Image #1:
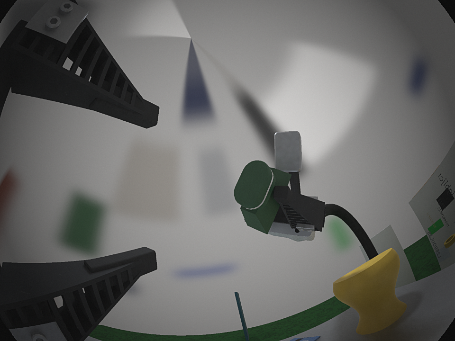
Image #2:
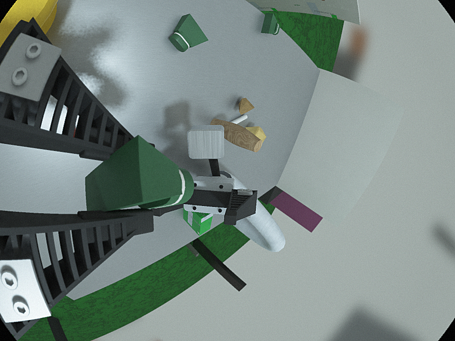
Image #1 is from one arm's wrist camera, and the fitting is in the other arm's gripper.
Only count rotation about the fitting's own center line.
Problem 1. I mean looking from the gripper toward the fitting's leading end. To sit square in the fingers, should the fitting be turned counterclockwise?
No
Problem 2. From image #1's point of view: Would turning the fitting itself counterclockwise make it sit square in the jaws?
Yes
